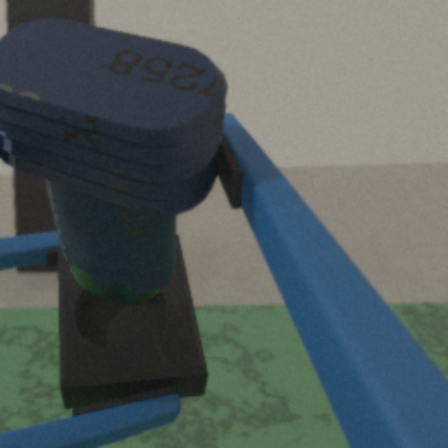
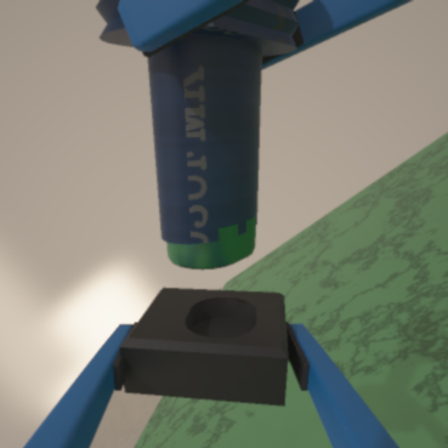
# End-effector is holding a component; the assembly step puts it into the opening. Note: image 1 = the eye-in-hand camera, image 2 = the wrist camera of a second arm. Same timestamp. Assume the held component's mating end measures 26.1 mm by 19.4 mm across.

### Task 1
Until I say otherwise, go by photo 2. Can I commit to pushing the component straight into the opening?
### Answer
Not yet. Roll the component 30° counterclockwise, as seen from its back end. Move the component 2.5 mm right. Then slide it straight in.
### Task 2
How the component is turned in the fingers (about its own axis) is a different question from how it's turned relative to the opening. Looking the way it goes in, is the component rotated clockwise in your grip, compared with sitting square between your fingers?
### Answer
Yes
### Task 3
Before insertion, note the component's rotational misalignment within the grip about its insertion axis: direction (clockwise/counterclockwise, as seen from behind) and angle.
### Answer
Clockwise, 27°
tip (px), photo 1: (118, 267)
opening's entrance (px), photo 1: (120, 310)
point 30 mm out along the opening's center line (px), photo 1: (117, 251)
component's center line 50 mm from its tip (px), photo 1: (103, 138)
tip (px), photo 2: (212, 254)
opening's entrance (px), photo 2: (221, 315)
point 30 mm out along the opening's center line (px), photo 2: (221, 210)
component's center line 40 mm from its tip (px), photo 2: (209, 87)
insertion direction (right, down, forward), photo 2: [0.01, 0.93, 0.38]
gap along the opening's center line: 18.3 mm
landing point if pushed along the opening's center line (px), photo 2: (213, 314)
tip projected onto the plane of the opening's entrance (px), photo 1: (120, 301)
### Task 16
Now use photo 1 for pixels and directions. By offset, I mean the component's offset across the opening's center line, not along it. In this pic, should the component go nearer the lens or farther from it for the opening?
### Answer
Nearer
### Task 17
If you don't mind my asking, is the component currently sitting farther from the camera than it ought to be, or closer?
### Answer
farther
